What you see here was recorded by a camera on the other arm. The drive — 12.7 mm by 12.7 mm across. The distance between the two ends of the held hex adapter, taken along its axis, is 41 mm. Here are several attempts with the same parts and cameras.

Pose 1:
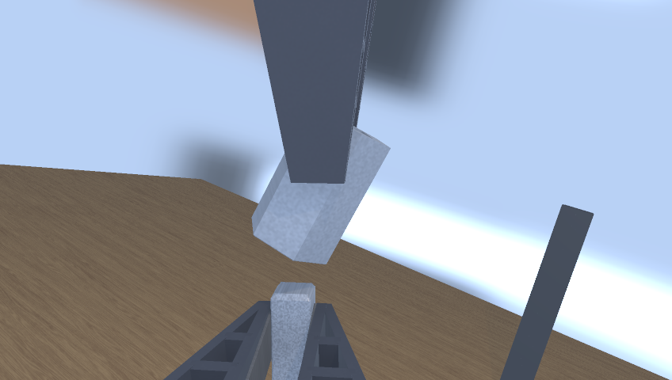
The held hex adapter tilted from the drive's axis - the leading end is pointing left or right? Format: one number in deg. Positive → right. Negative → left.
-27

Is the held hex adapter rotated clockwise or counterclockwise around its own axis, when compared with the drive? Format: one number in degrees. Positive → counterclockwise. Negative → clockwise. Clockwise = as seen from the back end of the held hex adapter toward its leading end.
18

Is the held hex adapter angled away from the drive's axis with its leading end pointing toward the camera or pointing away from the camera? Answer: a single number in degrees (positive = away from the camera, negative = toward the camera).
5

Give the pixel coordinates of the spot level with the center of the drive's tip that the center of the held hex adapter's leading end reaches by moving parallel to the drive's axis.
(288, 288)

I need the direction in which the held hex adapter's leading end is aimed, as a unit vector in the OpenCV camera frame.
[-0.47, 0.87, 0.17]

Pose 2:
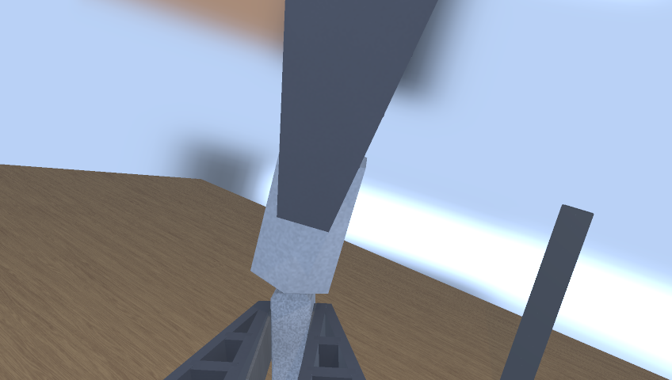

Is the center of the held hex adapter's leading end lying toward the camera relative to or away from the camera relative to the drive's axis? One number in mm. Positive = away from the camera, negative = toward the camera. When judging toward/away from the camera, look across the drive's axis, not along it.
0.1

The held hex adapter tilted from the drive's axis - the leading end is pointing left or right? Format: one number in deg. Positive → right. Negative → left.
-14

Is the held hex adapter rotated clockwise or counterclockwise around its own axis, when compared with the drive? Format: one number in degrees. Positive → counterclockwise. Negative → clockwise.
0

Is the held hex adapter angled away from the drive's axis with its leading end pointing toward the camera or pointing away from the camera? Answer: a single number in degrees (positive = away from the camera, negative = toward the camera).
9

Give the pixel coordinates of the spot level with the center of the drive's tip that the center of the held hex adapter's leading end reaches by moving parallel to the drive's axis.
(293, 287)

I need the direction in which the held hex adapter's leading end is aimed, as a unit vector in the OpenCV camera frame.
[-0.26, 0.93, 0.27]

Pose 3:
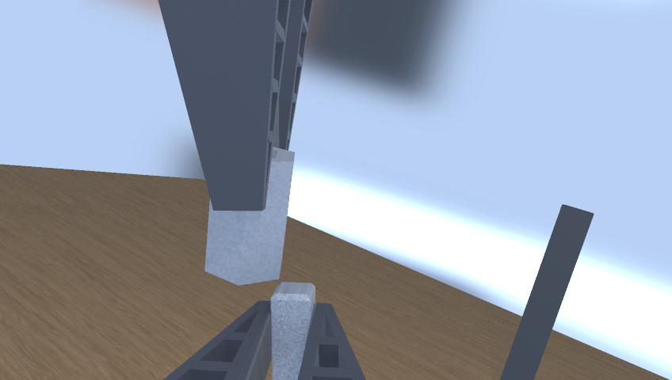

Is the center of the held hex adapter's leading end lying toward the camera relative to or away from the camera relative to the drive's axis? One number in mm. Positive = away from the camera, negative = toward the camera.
15.7

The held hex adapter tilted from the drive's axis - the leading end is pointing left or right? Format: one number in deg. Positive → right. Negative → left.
-7

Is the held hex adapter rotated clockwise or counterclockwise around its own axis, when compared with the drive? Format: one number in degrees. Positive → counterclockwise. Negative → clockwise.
8

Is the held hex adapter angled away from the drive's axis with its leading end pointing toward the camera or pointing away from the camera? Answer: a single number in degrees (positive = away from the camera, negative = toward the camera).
8

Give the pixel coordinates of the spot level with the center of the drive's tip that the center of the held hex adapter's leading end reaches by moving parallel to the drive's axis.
(245, 273)

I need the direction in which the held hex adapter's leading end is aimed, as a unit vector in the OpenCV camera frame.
[-0.14, 0.96, 0.26]

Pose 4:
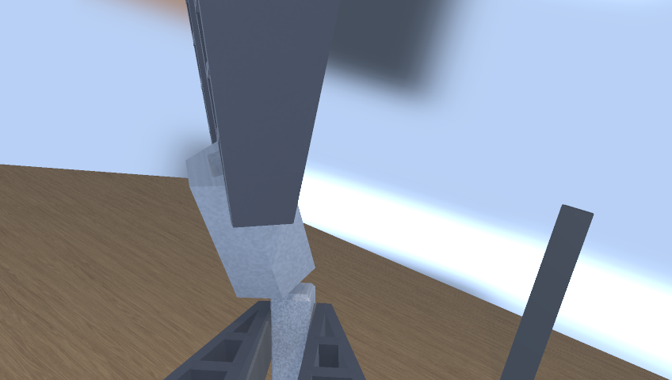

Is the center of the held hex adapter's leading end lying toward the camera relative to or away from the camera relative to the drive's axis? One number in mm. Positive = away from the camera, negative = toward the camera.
-1.6

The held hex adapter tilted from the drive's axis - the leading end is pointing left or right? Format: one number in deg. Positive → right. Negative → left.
13

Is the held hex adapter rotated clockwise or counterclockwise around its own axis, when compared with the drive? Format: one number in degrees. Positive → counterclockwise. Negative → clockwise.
22

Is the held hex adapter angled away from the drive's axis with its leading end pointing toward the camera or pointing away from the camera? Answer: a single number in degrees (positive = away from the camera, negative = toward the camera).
25

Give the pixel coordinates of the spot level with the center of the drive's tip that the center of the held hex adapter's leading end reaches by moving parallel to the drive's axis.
(272, 290)

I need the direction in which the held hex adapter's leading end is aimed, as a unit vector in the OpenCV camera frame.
[0.17, 0.81, 0.56]

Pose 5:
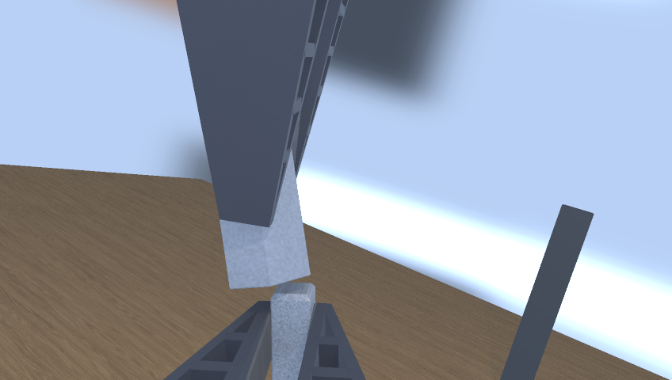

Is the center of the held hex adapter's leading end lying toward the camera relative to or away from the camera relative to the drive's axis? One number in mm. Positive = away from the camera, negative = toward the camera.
1.3

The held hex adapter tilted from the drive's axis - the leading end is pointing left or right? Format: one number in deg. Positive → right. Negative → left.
8

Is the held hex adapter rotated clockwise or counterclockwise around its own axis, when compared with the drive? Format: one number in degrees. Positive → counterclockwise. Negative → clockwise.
13

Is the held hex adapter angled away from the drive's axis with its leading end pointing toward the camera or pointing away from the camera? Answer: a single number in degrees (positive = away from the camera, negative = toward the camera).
-10

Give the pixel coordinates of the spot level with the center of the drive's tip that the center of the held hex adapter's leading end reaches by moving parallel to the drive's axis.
(270, 287)

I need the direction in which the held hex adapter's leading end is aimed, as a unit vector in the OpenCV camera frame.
[0.15, 0.99, -0.01]

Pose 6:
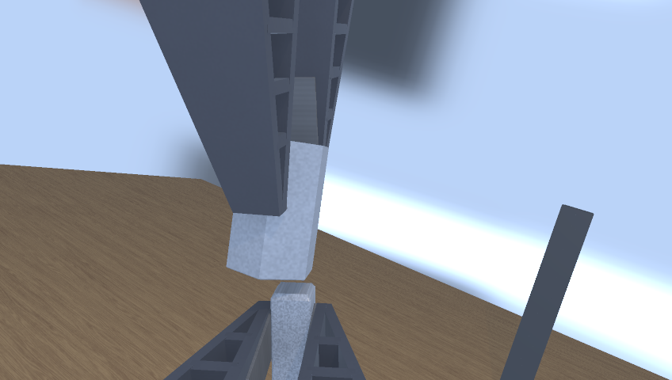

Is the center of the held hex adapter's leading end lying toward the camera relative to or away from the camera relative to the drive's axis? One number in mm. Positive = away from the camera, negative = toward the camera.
1.3

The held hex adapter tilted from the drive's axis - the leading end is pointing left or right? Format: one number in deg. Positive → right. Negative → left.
-8

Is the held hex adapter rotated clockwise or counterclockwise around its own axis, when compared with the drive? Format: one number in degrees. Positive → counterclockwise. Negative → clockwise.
-2

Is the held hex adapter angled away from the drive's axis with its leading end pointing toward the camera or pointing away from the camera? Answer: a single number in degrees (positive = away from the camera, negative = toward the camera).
-5

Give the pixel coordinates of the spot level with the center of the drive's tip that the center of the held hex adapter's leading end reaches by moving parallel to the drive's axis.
(271, 287)

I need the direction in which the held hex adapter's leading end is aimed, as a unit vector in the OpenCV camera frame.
[-0.14, 0.99, 0.05]

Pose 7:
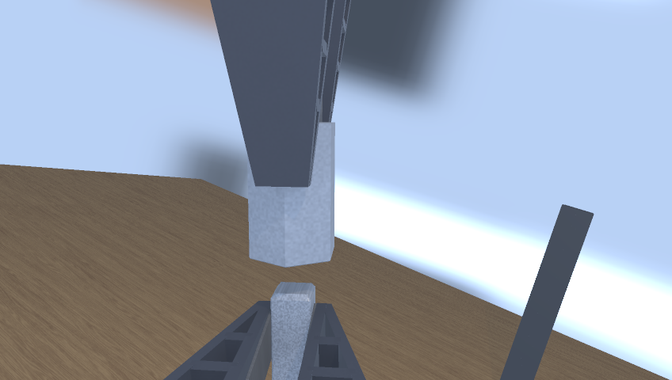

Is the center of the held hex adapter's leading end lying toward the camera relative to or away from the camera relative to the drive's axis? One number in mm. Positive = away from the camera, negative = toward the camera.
0.0

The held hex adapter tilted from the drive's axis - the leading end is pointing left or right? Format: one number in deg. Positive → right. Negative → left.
0

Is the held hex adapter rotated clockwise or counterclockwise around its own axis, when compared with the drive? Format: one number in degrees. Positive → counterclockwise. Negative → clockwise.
0

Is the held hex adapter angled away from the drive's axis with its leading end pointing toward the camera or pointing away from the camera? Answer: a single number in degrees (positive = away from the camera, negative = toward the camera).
0

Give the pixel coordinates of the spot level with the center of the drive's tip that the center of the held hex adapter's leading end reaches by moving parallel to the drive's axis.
(293, 287)

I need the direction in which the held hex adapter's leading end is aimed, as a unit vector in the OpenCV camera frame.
[-0.01, 0.99, 0.15]

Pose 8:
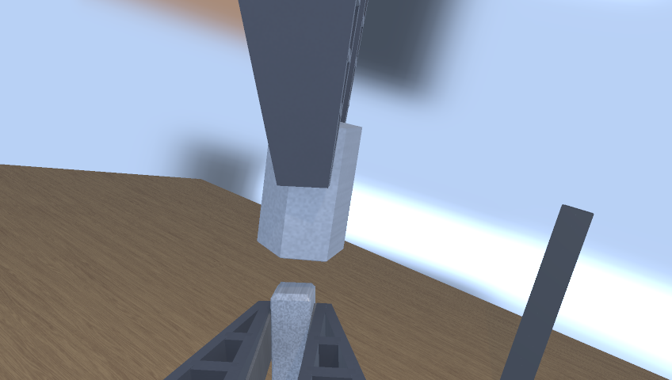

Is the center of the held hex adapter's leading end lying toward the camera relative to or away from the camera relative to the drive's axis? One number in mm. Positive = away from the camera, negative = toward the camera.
5.0

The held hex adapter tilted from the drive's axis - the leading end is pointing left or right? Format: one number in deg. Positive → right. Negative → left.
-8

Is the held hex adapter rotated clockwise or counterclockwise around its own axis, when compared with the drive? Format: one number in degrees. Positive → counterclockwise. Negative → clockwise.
-17

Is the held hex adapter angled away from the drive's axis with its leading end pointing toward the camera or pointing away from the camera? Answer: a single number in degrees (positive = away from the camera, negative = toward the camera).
4

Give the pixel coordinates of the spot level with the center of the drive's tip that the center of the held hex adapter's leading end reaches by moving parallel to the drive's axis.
(300, 282)

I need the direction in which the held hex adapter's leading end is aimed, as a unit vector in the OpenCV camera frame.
[-0.14, 0.97, 0.21]
